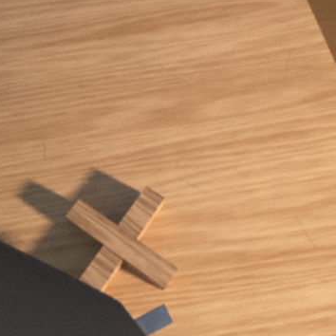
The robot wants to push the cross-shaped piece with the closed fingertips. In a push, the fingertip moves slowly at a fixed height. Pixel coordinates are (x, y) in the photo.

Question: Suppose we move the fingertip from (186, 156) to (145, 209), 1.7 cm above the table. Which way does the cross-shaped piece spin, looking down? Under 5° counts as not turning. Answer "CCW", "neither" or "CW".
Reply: neither
